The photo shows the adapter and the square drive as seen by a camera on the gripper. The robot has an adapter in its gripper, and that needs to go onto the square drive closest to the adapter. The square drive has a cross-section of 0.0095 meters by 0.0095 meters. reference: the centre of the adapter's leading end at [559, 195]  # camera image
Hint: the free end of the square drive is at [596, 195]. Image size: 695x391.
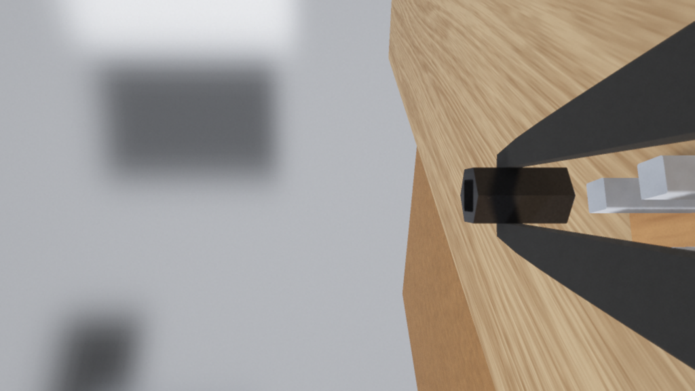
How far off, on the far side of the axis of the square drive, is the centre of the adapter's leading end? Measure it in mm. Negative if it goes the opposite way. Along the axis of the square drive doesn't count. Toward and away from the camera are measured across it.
-0.1
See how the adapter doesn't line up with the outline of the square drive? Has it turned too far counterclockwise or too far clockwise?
clockwise
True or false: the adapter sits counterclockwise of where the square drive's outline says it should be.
False.
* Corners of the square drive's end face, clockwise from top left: [586, 183], [603, 177], [606, 208], [589, 213]
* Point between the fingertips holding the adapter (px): [502, 195]
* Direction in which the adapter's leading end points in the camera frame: [1.00, 0.00, 0.01]
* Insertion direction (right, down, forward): [1.00, 0.00, 0.01]
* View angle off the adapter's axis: 64°
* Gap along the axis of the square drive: 11.2 mm
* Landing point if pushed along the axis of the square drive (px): [596, 195]
